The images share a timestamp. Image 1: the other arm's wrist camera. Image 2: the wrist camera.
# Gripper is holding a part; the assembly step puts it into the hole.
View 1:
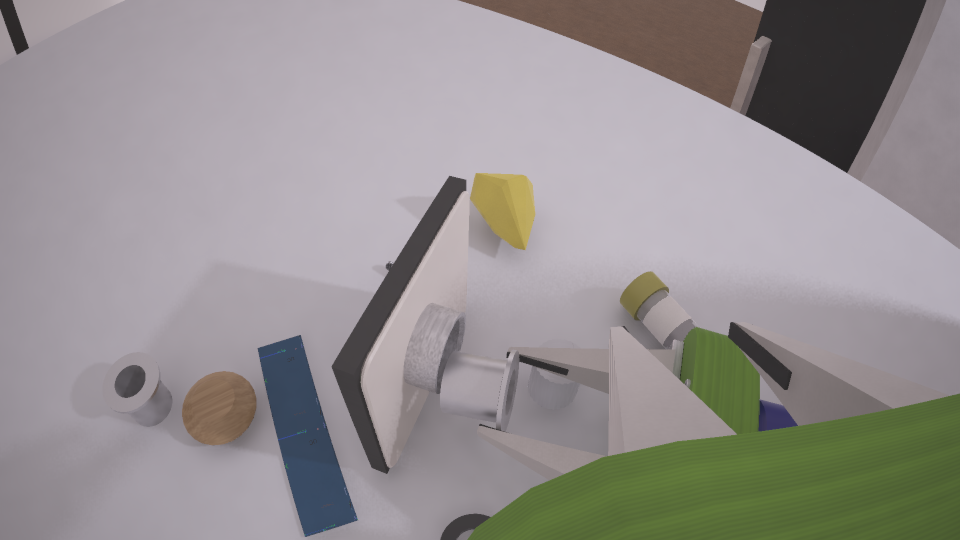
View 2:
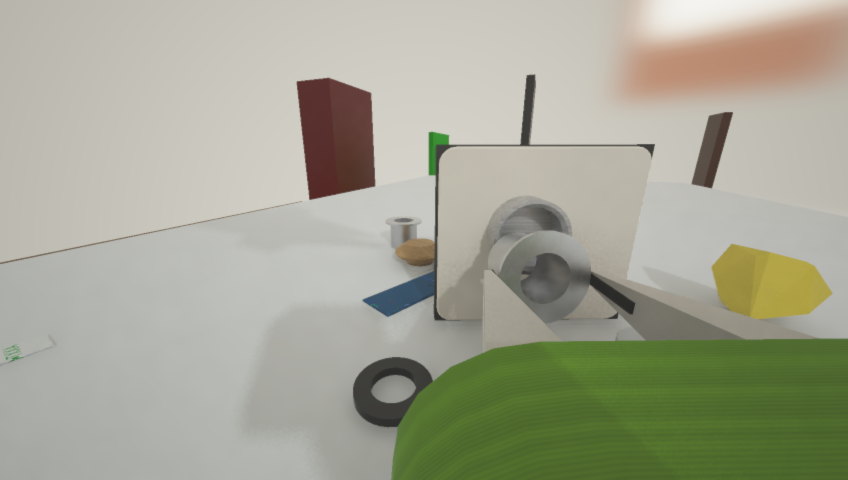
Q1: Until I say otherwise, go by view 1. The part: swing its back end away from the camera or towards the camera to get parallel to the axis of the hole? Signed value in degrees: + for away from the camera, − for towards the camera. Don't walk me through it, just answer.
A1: +3.1

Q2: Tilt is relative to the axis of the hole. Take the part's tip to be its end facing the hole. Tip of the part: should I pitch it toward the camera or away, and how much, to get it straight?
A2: Toward, 3.1°

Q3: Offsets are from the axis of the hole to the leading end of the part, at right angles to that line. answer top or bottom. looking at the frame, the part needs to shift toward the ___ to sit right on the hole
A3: top

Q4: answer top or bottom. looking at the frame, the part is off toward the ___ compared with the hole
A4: bottom

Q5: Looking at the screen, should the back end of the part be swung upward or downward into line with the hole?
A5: downward

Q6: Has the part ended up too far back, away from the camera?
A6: Yes

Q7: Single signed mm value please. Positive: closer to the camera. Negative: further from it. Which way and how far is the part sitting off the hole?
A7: -5.3

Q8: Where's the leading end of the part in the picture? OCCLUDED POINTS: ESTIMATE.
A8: [449, 381]

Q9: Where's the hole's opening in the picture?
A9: [451, 353]

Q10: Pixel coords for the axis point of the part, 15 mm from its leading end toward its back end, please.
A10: [482, 387]

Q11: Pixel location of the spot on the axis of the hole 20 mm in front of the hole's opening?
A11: [494, 366]

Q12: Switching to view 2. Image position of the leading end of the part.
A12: [515, 261]

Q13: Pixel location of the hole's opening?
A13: [533, 238]

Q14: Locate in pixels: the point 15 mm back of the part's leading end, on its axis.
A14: [530, 269]

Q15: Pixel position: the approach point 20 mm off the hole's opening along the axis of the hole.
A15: [551, 252]

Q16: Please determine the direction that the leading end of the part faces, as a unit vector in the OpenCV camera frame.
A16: [-0.10, -0.17, 0.98]

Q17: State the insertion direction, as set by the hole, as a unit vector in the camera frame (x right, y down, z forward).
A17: [-0.01, -0.28, 0.96]

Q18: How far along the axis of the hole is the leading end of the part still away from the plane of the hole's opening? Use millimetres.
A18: 2.3 mm

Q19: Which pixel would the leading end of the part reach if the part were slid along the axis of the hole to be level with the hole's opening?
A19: [514, 259]

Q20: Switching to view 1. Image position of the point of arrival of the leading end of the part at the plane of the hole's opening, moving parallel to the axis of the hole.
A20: [444, 380]

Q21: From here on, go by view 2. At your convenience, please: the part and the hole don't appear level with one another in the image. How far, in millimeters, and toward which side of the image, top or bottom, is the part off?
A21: Toward the bottom, 10.7 mm

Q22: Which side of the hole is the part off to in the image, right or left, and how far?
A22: Left, 8.2 mm

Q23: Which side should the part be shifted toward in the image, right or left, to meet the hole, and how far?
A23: Right, 8.2 mm
